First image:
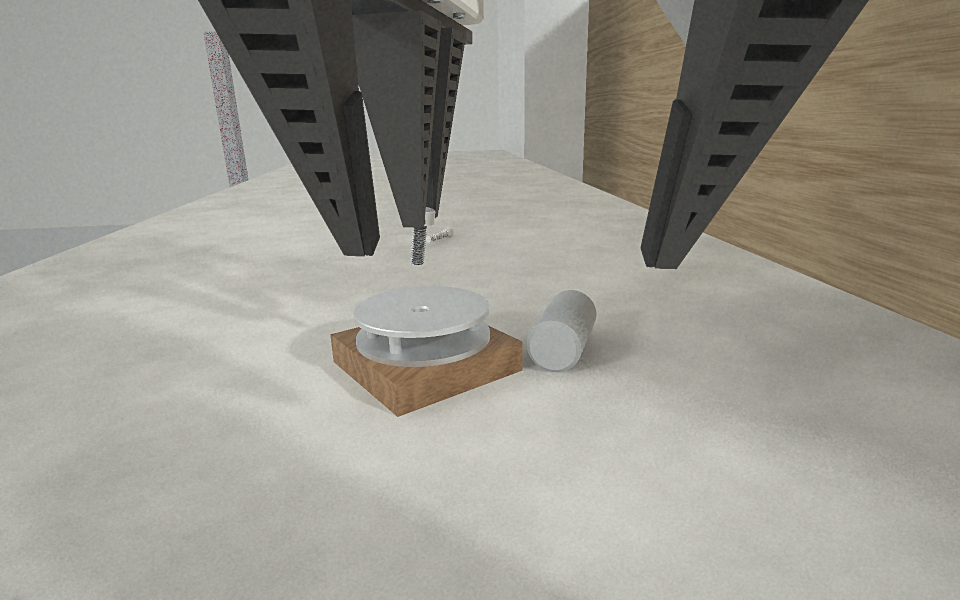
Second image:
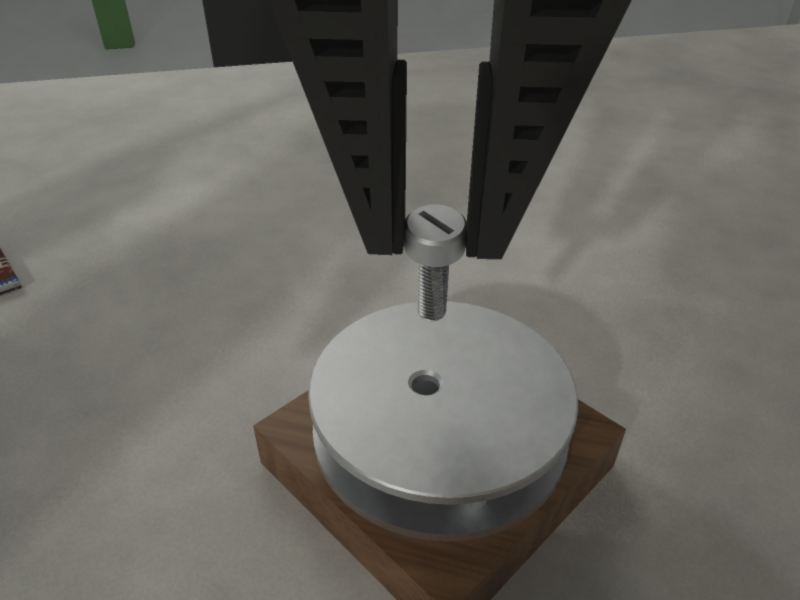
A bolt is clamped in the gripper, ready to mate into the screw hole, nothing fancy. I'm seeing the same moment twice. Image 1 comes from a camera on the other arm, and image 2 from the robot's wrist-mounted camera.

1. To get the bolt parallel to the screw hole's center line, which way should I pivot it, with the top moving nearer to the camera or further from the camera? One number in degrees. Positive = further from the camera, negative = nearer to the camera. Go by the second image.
8.6
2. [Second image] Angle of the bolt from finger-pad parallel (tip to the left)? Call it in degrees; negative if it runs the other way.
0.0
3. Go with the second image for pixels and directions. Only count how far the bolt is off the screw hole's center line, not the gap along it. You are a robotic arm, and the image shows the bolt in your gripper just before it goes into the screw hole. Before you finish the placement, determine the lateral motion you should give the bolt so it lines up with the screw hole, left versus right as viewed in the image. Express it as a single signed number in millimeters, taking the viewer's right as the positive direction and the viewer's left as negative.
-1 mm
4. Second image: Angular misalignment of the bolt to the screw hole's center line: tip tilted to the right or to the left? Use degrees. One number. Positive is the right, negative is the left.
0.0
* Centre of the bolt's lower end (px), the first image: [416, 263]
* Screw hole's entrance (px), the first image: [420, 309]
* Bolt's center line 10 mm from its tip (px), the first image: [418, 241]
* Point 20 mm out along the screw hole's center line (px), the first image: [417, 264]
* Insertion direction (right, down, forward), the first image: [0.02, 0.95, 0.32]
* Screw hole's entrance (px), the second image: [425, 382]
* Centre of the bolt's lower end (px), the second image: [431, 311]
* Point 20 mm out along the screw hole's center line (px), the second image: [428, 313]
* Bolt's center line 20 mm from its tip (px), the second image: [435, 237]
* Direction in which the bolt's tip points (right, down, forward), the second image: [0.01, 0.69, 0.73]
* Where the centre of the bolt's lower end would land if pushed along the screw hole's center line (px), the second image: [428, 381]
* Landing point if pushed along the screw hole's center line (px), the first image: [419, 308]
